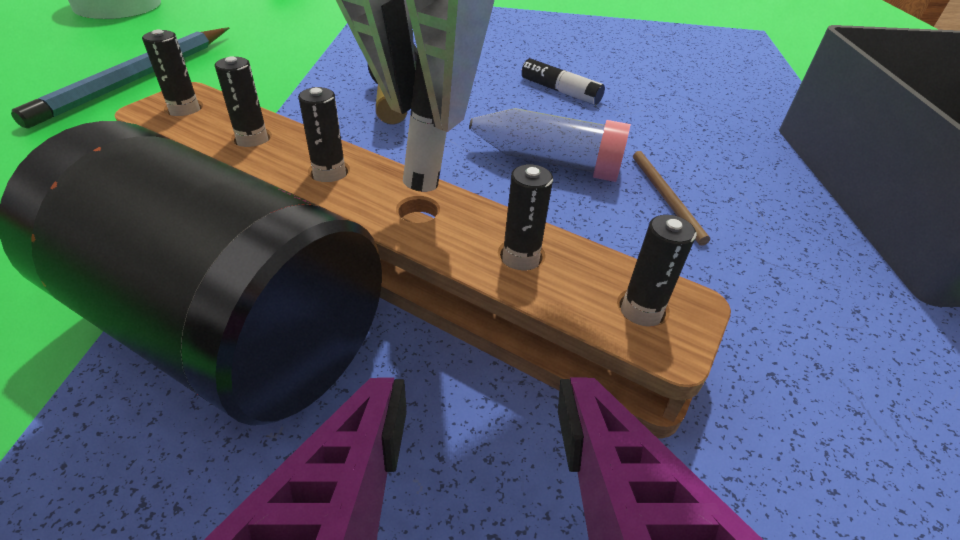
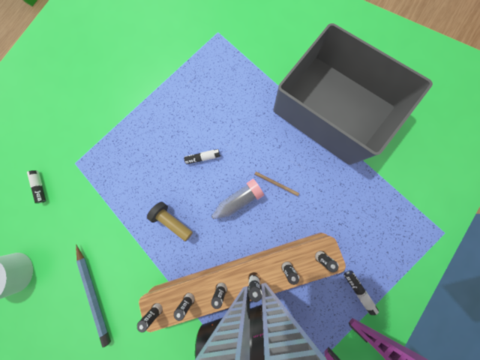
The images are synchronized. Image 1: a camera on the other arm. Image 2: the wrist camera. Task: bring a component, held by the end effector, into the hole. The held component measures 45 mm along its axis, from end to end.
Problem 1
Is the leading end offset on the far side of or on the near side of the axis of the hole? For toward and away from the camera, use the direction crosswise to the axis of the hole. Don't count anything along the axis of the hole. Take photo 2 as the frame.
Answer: Near side
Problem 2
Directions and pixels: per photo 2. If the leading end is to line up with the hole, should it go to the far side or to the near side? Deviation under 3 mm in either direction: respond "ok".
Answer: ok
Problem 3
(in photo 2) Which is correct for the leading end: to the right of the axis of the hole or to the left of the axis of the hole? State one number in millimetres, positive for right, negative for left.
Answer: -0.3
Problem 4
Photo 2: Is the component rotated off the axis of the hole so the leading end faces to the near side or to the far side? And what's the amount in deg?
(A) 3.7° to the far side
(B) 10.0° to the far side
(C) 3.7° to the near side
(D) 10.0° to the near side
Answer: B
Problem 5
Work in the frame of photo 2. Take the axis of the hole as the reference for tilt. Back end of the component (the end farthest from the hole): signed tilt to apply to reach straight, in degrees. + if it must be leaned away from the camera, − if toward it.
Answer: 10.0°
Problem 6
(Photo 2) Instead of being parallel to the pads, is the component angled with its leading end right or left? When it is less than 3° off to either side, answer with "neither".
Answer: Left
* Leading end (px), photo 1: [420, 183]
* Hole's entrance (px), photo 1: [418, 208]
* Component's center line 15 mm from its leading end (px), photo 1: [426, 136]
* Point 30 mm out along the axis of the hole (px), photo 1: [414, 119]
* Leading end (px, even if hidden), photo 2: [254, 280]
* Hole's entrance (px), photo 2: [254, 278]
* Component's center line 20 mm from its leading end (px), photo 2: [254, 286]
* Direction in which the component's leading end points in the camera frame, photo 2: [0.07, 0.30, 0.95]
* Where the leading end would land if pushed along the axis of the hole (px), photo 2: [254, 277]
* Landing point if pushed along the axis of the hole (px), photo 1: [421, 206]
